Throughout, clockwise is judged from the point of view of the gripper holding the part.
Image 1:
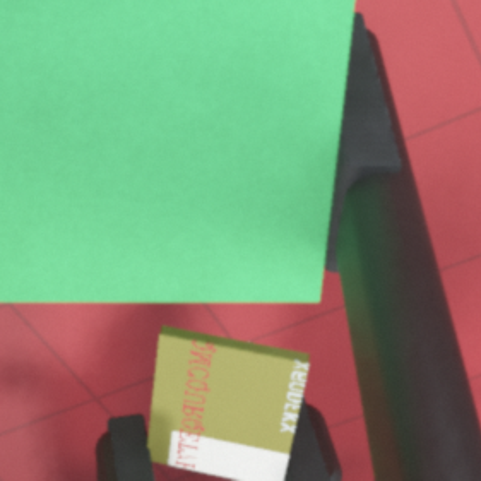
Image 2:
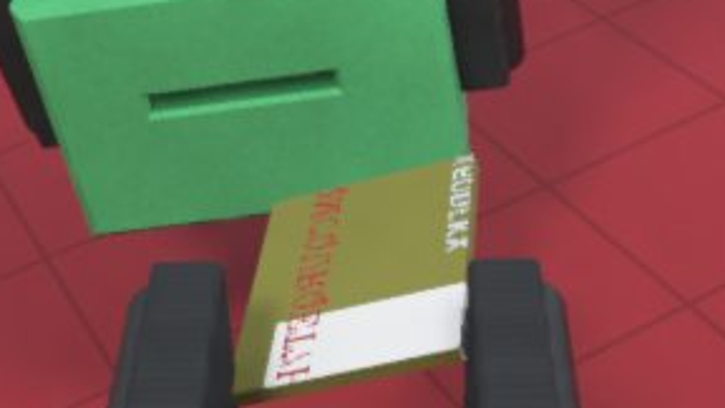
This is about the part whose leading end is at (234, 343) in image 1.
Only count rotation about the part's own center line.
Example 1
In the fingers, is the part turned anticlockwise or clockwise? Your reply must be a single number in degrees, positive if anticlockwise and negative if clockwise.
19
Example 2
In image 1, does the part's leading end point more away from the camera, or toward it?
Toward
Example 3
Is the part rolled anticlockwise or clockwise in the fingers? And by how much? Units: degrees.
Anticlockwise, 19°
